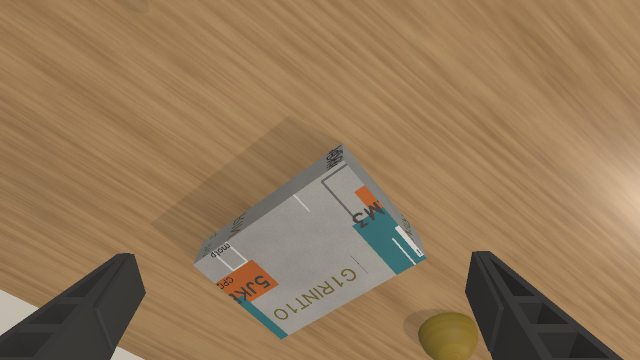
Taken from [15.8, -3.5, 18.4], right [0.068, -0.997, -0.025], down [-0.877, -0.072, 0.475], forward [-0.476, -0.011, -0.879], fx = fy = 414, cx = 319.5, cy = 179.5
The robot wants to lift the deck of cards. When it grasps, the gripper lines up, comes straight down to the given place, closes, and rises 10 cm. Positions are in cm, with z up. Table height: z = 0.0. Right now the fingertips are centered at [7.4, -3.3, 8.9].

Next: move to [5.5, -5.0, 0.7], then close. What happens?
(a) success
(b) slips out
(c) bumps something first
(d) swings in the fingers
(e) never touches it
b
